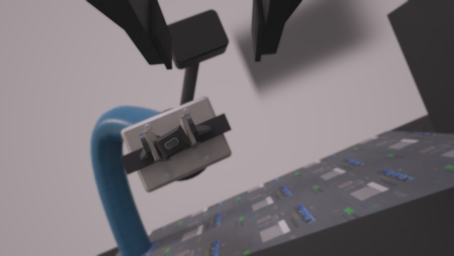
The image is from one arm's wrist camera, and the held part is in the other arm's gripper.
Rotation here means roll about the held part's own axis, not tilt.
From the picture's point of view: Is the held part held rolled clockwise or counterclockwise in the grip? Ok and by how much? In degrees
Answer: Counterclockwise, 9°
